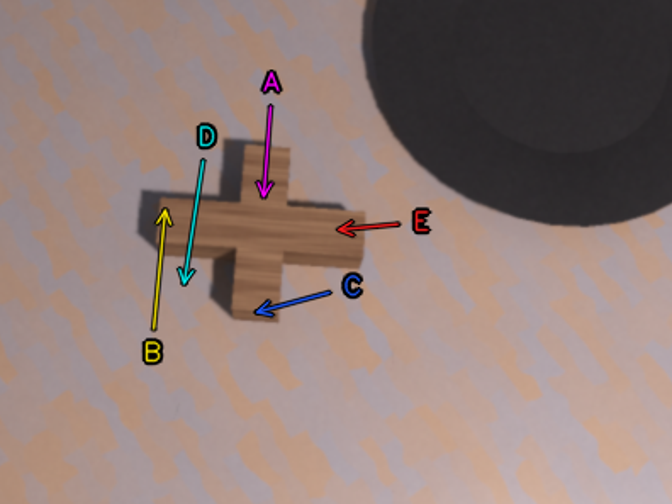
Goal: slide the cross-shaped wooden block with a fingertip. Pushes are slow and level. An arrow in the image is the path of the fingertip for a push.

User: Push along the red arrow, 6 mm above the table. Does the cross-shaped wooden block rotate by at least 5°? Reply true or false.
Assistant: false
